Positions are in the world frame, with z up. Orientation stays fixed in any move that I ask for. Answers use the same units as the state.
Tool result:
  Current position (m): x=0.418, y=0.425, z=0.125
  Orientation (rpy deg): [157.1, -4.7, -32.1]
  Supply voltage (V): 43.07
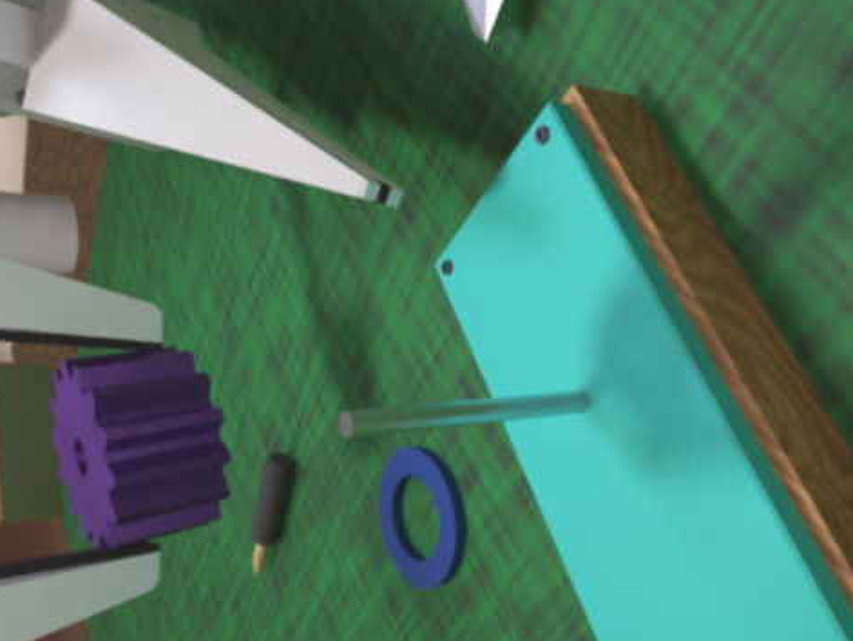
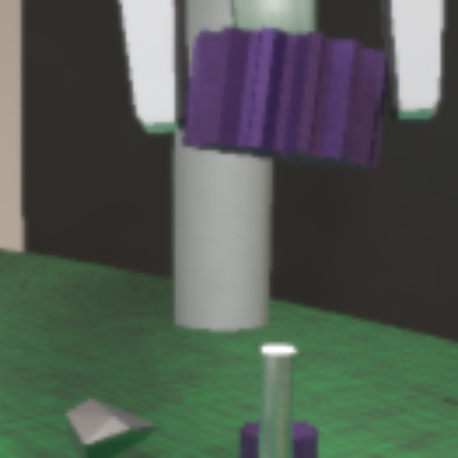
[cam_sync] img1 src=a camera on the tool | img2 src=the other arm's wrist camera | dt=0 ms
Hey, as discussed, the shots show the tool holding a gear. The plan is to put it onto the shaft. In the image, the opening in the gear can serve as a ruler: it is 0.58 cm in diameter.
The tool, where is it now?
x=0.418, y=0.425, z=0.125
